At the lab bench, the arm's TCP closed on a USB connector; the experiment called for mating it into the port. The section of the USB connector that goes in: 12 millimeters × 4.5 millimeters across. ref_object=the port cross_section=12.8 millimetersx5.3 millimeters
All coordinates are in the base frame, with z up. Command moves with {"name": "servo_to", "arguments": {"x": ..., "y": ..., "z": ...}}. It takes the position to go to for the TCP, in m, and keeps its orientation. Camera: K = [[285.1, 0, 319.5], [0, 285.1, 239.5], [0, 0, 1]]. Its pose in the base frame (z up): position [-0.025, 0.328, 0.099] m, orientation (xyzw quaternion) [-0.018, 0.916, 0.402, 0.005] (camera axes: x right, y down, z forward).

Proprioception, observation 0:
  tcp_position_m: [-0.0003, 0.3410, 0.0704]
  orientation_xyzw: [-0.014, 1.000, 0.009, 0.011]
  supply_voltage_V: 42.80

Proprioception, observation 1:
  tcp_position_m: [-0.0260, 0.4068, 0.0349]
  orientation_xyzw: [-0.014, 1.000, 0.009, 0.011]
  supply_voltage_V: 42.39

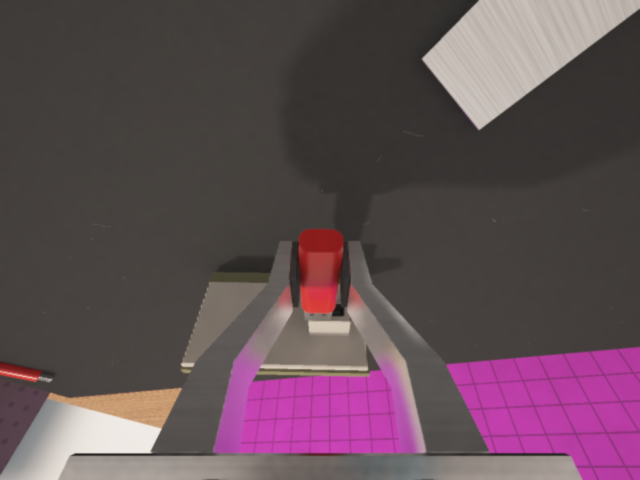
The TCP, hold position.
{"name": "servo_to", "arguments": {"x": -0.0260, "y": 0.4068, "z": 0.0349}}
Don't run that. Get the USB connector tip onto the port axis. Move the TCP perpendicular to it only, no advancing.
{"name": "servo_to", "arguments": {"x": -0.0313, "y": 0.4066, "z": 0.0309}}
